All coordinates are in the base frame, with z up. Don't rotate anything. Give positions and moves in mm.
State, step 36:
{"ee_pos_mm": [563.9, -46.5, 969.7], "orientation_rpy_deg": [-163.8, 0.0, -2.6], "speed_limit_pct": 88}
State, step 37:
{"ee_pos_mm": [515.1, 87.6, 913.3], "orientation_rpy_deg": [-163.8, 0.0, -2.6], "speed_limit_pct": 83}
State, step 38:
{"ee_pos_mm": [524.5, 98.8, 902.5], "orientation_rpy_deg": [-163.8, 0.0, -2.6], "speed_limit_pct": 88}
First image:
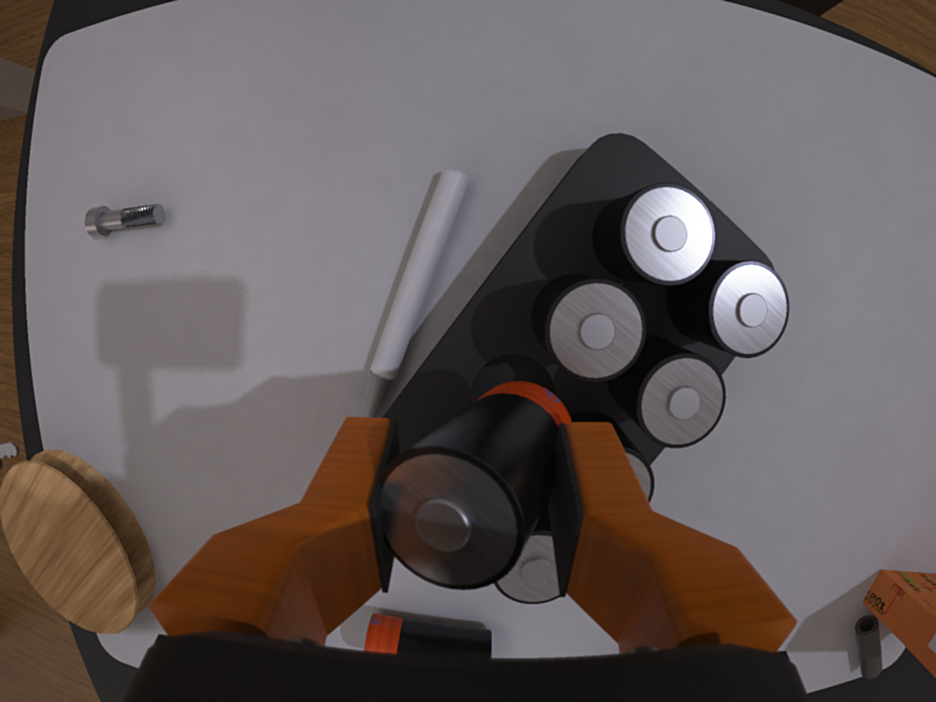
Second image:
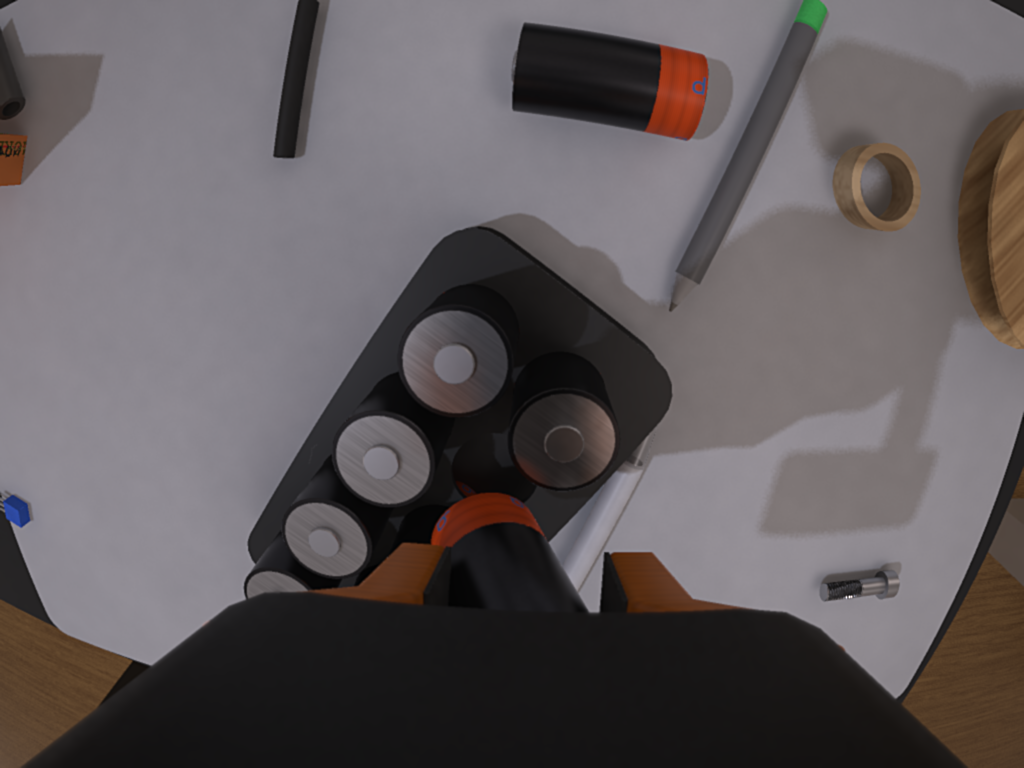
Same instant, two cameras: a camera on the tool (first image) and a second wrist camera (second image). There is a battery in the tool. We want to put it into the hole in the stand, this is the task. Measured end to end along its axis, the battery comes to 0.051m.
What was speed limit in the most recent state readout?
88%

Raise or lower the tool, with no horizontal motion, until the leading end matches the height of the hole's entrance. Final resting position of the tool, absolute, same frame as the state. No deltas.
[524.5, 98.8, 867.4]

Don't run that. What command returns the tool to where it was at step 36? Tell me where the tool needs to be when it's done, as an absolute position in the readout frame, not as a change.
[563.9, -46.5, 969.7]

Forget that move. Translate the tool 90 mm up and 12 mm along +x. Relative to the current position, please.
[12.0, 0.0, 90.0]
